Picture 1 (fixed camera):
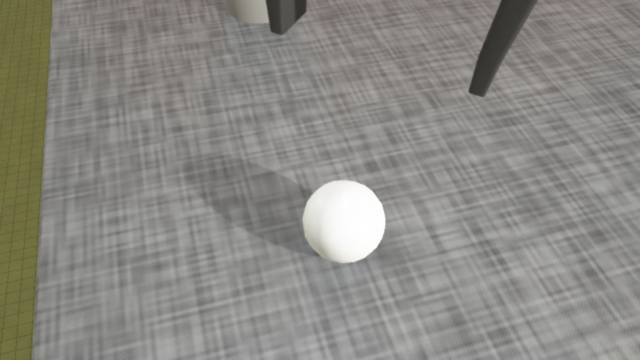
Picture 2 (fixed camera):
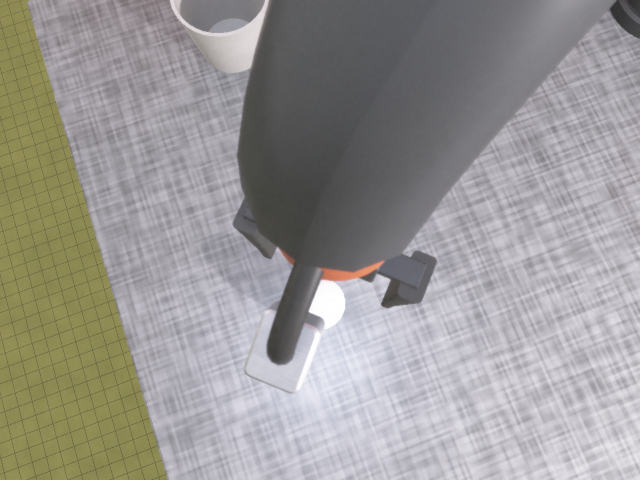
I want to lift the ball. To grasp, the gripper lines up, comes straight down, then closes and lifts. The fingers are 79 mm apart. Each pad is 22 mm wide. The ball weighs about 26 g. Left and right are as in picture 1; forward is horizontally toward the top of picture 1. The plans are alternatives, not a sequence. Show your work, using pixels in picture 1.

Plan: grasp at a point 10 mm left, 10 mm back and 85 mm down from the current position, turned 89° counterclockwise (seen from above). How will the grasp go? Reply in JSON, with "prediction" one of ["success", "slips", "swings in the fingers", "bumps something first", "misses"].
Open fingertips: (307, 257) and (376, 153)
Their height above the table: 40 mm
Way in: clear.
The fingers overlap it by 4 mm from their tips.
They meet a corner or a slope.
That's too steep for friction to hold.
Answer: {"prediction": "slips"}

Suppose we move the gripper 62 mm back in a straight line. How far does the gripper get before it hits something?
Path of the gripper's tip: (380, 48) to (395, 157)
Height above the table: 124 mm to 124 mm
Nothing is in the way.
Answer: All the way

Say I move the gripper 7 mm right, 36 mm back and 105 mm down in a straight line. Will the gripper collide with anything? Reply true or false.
Path of the gripper's tip: (380, 48) to (378, 267)
Height above the table: 124 mm to 19 mm
After 94 mm, a finger hits the ball at (315, 195).
Answer: true

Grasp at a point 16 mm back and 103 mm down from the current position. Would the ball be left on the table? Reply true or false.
Open fingertips: (296, 205) and (433, 261)
Their height above the table: 22 mm
Way in: clear.
The fingers overlap it by 22 mm from their tips.
Width at the pads: 42 mm
Once gripped, the pads press on it head-on.
Weight: about 26 g
Center of mass: (343, 221), 3 mm horizontally from the middle of where it's gripped
The pads can hold that.
Answer: false

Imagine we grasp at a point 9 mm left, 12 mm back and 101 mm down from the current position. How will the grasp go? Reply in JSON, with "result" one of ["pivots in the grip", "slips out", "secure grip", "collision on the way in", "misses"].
Open fingertips: (280, 197) and (416, 252)
Their height above the table: 24 mm
Way in: clear.
The fingers overlap it by 20 mm from their tips.
Width at the pads: 42 mm
Once gripped, the pads press on it about 10° from head-on.
Weight: about 26 g
Center of mass: (343, 221), 3 mm horizontally from the middle of where it's gripped
The pads can hold that.
Answer: {"result": "secure grip"}

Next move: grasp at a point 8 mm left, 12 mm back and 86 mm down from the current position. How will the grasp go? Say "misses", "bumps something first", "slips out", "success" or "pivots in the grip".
Open fingertips: (281, 178) and (422, 234)
Their height above the table: 38 mm
Way in: clear.
The fingers overlap it by 5 mm from their tips.
They meet a corner or a slope.
That's too steep for friction to hold.
Answer: slips out
